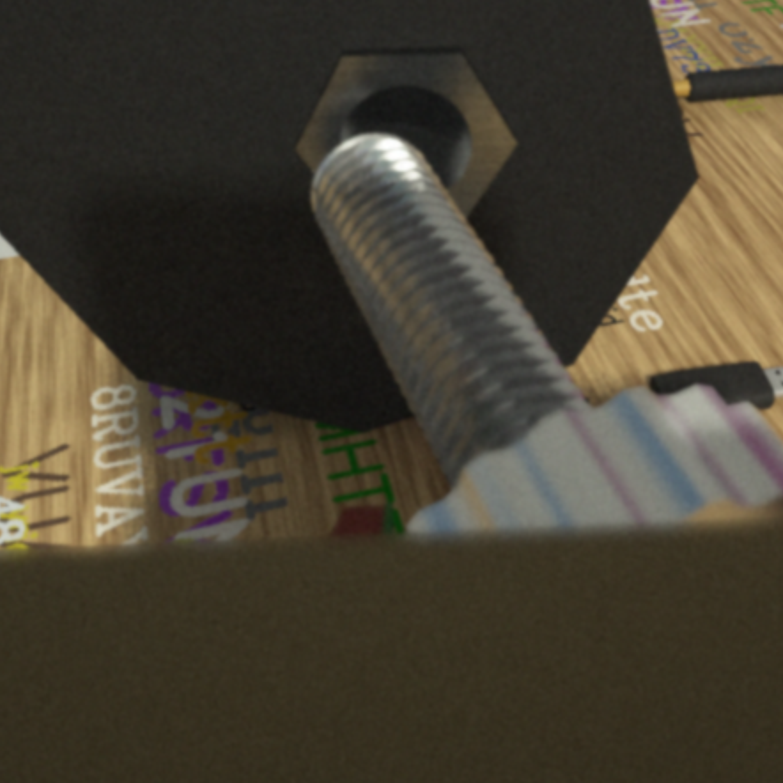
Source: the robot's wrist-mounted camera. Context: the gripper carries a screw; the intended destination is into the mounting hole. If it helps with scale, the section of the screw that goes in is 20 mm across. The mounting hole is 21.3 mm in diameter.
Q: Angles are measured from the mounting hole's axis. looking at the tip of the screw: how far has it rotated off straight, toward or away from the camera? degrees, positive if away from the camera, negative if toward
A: +3°
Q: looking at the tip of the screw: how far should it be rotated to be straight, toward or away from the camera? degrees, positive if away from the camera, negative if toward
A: -3°
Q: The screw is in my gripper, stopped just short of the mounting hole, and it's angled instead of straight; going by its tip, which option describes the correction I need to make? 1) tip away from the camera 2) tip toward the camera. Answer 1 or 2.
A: 2
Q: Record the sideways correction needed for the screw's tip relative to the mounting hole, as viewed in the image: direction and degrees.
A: Right, 18°
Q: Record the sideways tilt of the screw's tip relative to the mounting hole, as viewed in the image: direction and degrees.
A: Left, 18°
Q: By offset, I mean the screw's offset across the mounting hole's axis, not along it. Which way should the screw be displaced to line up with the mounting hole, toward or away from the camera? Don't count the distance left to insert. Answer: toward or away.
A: toward
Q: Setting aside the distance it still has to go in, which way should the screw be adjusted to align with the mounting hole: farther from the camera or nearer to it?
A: Nearer
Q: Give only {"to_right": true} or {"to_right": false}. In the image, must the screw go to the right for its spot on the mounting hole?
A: {"to_right": true}
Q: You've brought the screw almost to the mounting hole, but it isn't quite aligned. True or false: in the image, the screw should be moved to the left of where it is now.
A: False
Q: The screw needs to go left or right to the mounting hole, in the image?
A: Right
